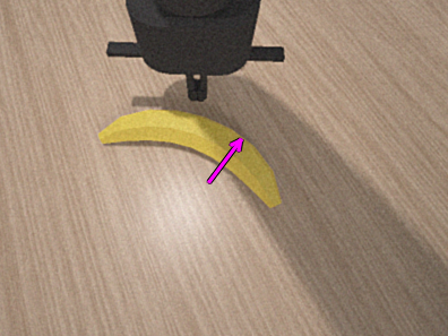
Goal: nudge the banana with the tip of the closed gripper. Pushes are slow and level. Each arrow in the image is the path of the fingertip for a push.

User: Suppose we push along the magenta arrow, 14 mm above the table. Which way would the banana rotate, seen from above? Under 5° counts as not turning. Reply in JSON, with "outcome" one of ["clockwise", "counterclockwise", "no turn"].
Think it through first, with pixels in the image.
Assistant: The push goes from [209, 181] to [240, 140].
In the image, it goes mostly up.
The center of mass is at [195, 140].
The push's line passes right of the center of mass.
Pushing up, right of the center of mass, turns it counterclockwise.
Answer: {"outcome": "counterclockwise"}
